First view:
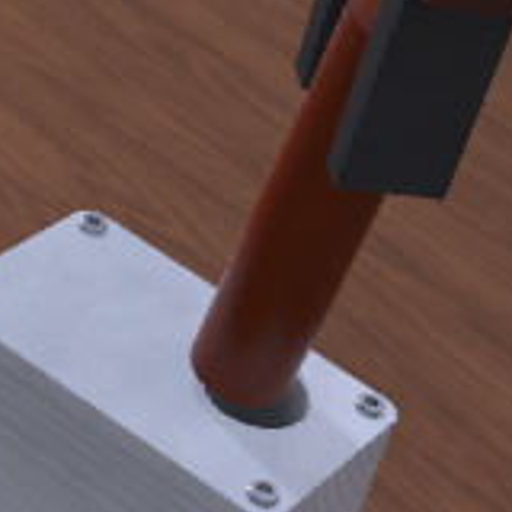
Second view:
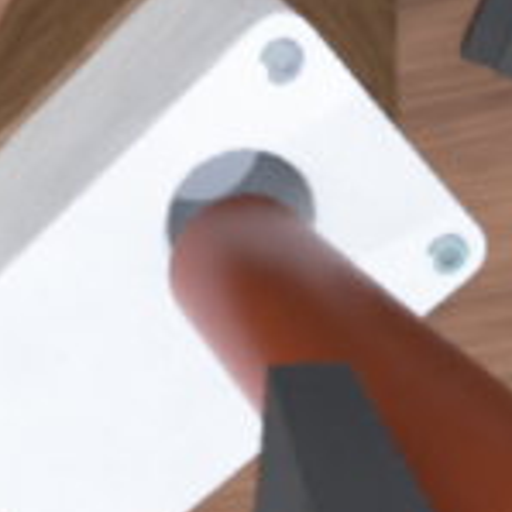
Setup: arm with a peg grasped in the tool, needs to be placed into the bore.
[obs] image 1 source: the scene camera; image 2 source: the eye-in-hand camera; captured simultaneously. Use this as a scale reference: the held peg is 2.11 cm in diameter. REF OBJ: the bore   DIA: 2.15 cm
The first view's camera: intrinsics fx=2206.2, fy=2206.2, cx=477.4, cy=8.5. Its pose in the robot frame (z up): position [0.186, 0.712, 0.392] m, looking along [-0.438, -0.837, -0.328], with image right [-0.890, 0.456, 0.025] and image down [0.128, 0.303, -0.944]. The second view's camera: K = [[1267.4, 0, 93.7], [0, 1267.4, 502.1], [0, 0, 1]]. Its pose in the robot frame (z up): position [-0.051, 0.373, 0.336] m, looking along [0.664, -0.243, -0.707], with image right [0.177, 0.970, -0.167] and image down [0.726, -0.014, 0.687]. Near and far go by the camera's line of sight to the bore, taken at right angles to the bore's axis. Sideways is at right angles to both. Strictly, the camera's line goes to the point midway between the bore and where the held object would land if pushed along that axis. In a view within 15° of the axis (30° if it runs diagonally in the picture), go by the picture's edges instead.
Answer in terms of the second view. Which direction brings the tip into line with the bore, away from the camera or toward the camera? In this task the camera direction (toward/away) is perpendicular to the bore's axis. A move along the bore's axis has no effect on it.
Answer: Toward
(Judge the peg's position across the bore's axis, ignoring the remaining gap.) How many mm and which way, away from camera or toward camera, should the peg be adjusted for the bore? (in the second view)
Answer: 3.5 mm toward the camera.
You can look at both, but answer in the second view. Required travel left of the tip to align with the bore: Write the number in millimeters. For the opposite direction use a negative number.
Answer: -3.1
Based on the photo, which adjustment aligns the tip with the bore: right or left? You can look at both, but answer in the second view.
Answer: Right
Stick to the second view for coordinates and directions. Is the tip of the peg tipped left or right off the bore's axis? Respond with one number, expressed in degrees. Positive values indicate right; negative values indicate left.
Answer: -8
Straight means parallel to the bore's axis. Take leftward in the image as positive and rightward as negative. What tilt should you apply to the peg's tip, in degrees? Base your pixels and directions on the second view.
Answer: -8°
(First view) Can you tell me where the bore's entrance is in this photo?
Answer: (257, 389)
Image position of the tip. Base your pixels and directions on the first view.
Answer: (238, 372)
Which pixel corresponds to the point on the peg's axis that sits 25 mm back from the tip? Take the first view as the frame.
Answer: (279, 285)
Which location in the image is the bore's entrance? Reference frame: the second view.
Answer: (242, 225)
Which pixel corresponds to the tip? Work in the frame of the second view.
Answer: (235, 263)
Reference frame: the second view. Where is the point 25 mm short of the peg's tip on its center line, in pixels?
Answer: (293, 324)
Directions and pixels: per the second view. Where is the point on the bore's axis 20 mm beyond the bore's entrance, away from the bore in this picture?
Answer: (268, 276)
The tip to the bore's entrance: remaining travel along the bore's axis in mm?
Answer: 2.8 mm
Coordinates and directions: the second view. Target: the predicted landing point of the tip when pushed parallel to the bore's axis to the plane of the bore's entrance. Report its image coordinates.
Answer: (232, 256)
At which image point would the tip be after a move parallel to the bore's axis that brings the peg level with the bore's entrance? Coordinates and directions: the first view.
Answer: (234, 383)
